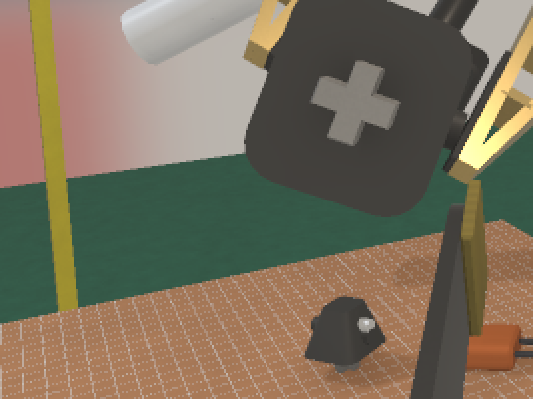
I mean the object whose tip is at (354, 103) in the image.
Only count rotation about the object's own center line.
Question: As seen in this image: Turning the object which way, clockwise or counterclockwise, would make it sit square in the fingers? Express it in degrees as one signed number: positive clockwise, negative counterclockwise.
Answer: 10
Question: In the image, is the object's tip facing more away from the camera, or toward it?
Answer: Toward
